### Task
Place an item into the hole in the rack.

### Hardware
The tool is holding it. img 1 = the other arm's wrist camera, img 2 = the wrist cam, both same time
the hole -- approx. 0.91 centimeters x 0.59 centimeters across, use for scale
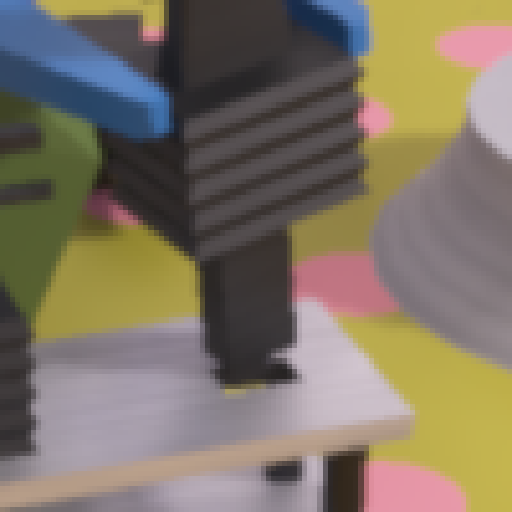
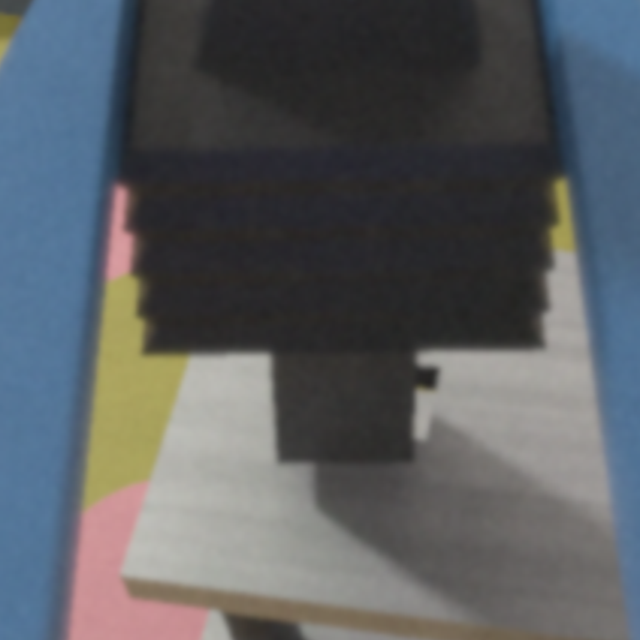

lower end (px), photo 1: (250, 350)
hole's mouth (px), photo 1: (256, 374)
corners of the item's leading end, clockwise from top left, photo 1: (206, 353), (268, 326), (295, 346), (232, 374)
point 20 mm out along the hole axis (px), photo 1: (260, 207)
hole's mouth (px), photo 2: (367, 395)
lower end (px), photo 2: (344, 429)
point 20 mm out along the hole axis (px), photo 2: (325, 204)
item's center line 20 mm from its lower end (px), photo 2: (341, 227)
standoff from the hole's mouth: 1.2 mm
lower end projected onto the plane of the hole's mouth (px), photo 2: (347, 439)
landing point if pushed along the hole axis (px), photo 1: (250, 359)
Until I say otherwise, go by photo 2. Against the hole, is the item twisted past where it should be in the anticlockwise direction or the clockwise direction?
anticlockwise
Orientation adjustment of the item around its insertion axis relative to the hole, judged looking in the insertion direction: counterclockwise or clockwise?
clockwise
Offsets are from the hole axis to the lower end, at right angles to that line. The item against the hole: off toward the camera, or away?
toward the camera
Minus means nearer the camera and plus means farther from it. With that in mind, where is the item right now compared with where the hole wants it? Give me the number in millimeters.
-3.1 mm
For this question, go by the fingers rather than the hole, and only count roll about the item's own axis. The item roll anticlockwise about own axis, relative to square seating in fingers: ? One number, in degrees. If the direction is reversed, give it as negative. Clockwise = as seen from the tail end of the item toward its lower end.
0
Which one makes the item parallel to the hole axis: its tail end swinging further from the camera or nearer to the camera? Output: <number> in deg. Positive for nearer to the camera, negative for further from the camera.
0
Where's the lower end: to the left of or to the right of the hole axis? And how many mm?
2.0 mm left
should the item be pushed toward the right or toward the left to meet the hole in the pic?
toward the right
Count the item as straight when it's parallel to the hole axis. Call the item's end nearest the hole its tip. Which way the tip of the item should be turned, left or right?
It should be turned to the right.
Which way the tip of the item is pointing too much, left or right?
It points too much to the left.
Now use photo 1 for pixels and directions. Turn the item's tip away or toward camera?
toward
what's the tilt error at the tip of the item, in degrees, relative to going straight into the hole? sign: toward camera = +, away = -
-5°
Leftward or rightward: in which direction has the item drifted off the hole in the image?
Leftward
